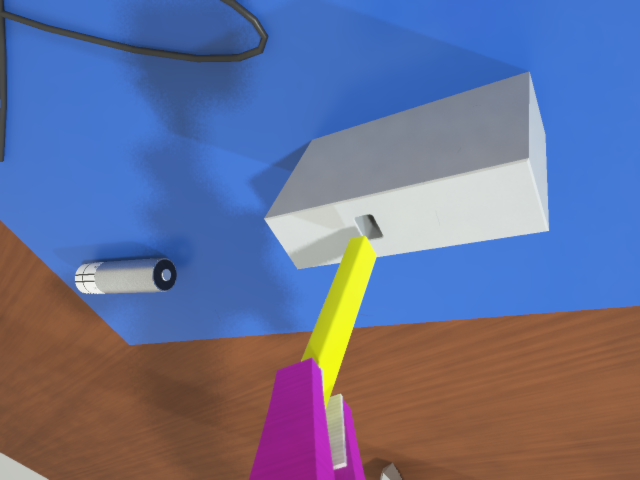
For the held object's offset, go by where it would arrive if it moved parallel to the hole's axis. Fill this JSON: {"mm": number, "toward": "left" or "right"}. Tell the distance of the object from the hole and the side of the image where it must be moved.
{"mm": 1, "toward": "left"}
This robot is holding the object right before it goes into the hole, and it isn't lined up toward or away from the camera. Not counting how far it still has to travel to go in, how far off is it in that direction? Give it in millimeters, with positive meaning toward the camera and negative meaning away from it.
-1 mm
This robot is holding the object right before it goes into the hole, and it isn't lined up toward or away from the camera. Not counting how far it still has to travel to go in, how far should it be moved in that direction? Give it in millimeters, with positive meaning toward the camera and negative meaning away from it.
+1 mm
